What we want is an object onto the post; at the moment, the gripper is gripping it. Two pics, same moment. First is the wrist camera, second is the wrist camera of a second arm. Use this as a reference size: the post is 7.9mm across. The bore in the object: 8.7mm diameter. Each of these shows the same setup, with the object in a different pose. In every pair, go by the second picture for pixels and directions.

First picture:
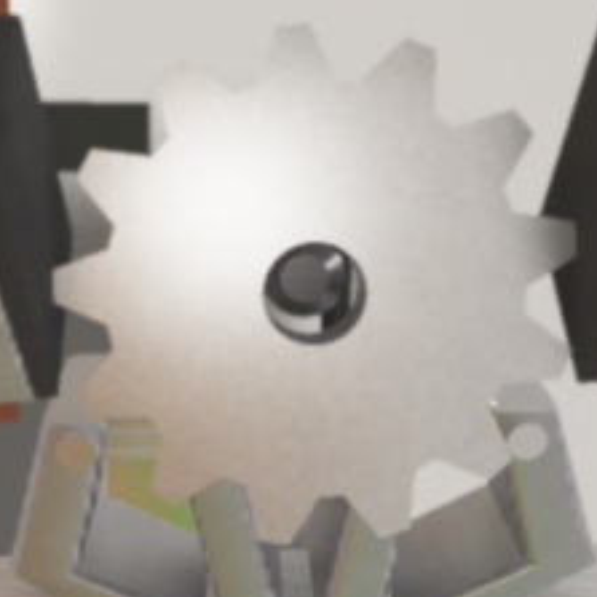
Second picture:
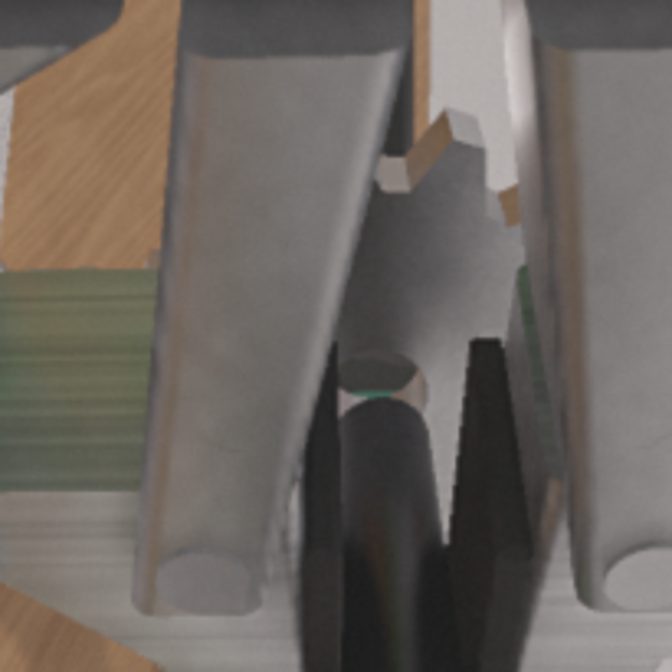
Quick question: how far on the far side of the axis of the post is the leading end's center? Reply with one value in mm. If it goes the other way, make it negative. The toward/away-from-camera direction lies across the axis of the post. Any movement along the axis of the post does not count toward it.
0.0
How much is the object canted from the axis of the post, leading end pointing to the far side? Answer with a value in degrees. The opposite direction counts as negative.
0
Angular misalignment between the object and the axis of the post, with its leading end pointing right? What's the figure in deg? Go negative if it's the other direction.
0
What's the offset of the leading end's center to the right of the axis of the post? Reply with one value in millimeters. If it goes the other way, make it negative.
0.0
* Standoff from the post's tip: 5.8 mm

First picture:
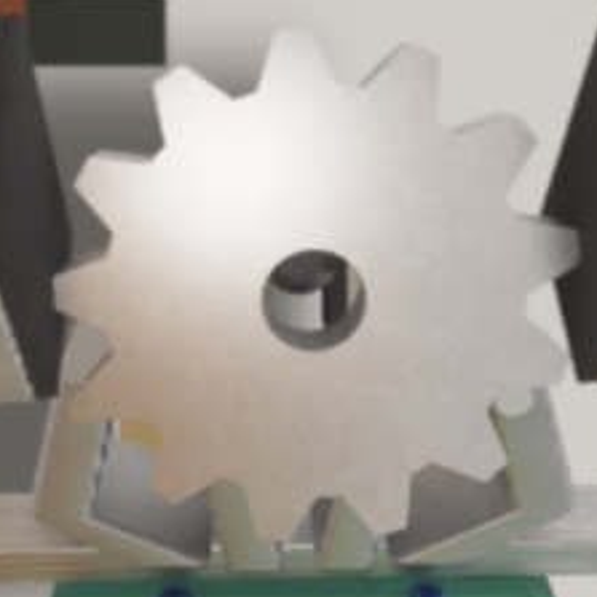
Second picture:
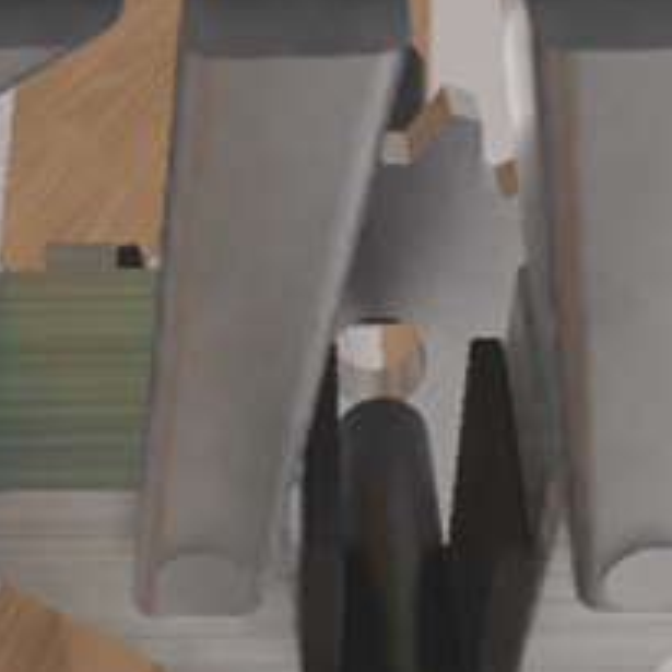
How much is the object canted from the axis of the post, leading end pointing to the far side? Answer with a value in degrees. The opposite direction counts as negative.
0
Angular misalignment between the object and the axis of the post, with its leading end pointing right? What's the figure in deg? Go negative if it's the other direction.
0
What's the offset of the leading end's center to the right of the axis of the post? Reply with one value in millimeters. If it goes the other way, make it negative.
0.3
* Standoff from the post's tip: 11.9 mm

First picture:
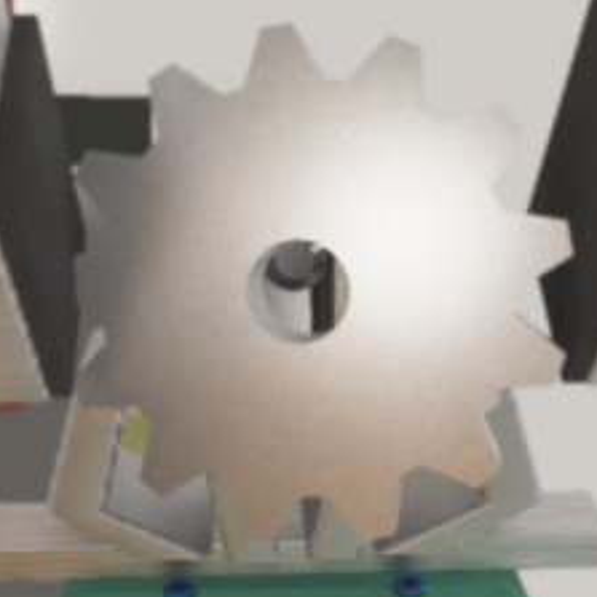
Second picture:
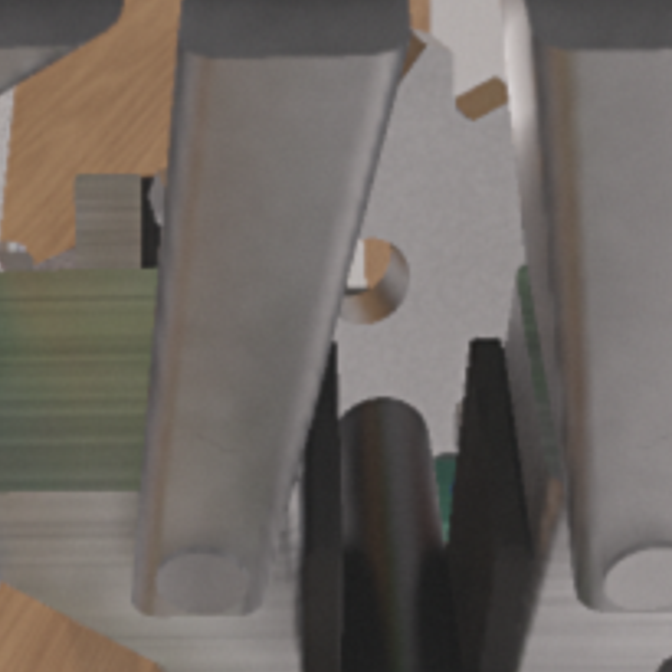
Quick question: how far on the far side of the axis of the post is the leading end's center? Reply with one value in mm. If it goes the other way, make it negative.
0.0
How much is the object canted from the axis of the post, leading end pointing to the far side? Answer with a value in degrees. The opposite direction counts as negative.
-1
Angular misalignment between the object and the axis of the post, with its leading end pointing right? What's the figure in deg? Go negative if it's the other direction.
11
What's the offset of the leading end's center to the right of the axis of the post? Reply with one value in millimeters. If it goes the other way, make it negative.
0.0
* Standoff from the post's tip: 29.2 mm

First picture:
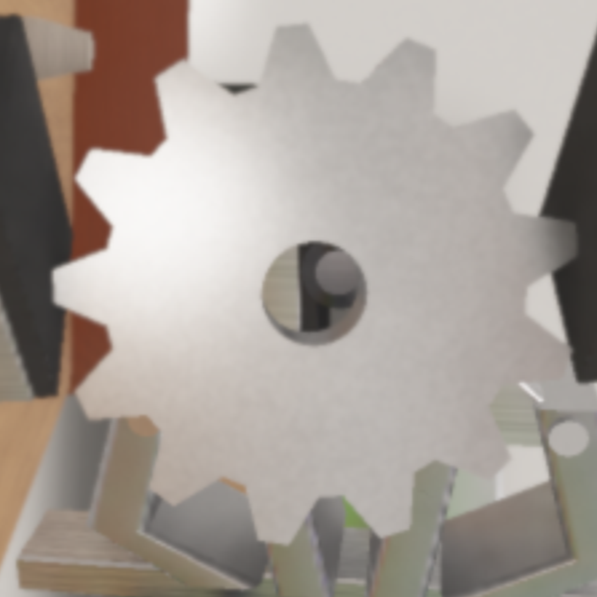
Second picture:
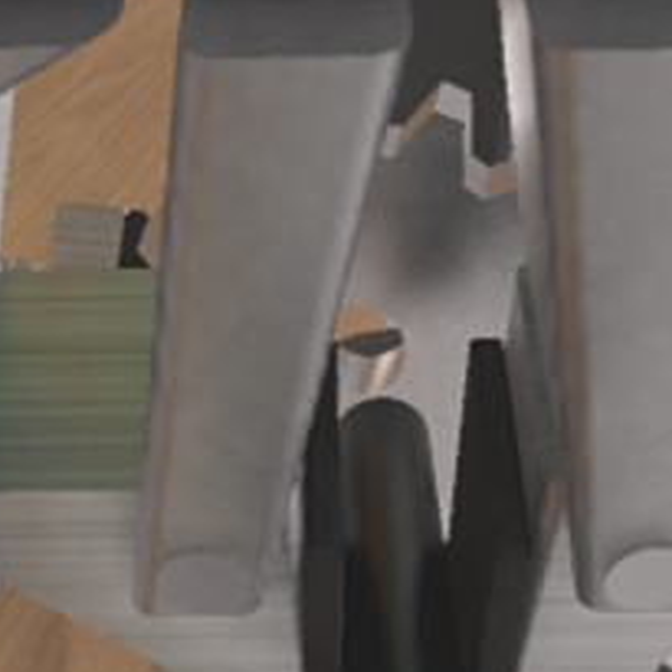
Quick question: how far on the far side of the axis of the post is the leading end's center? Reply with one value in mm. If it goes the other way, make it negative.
0.3
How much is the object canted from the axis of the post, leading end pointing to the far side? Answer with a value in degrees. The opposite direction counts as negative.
-1
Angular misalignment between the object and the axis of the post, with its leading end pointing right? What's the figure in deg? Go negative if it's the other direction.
-9
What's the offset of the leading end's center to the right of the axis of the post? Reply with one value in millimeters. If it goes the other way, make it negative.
-1.4
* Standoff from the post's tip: 15.3 mm

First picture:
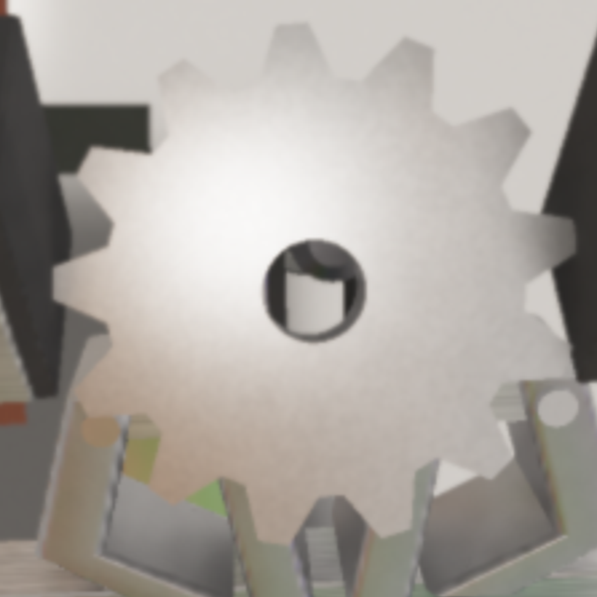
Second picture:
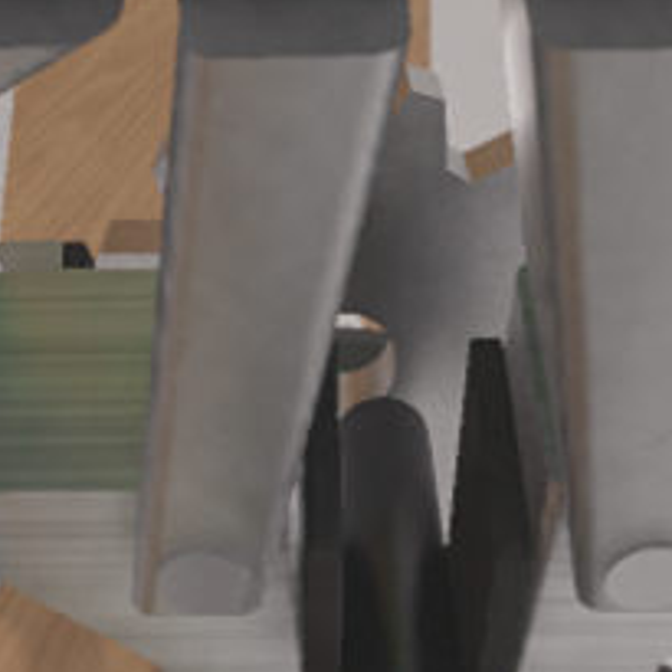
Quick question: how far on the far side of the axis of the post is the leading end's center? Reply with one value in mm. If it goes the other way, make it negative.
-3.6
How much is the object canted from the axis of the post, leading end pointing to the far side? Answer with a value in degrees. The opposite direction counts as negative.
-2
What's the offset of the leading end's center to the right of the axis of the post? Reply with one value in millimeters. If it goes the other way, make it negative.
-2.6
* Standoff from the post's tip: 5.0 mm

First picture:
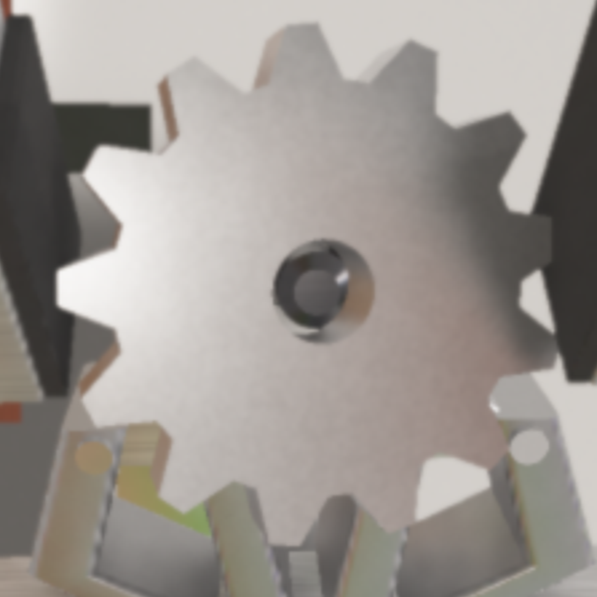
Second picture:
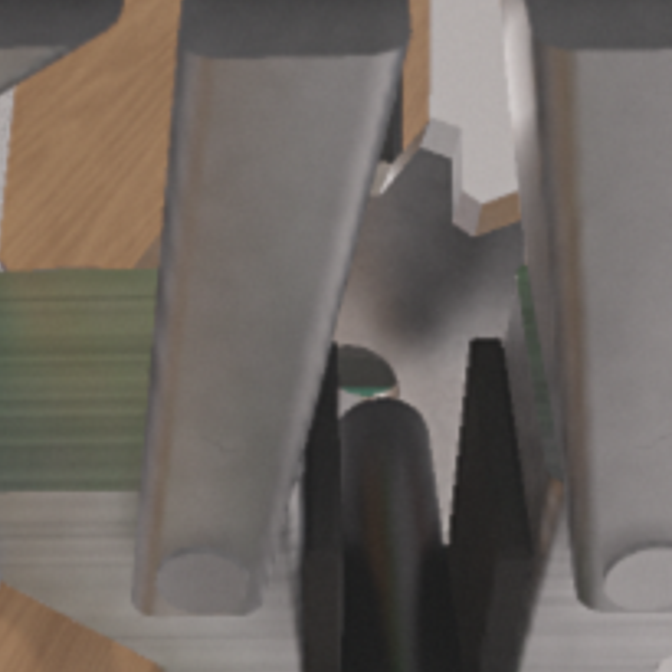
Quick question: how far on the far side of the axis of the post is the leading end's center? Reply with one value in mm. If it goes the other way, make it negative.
1.6
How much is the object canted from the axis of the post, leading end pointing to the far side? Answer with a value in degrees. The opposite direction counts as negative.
-2
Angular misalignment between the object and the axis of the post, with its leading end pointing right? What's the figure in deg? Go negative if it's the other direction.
-11
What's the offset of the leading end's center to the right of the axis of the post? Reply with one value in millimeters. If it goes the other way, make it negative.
-2.2
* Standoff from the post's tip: 10.3 mm
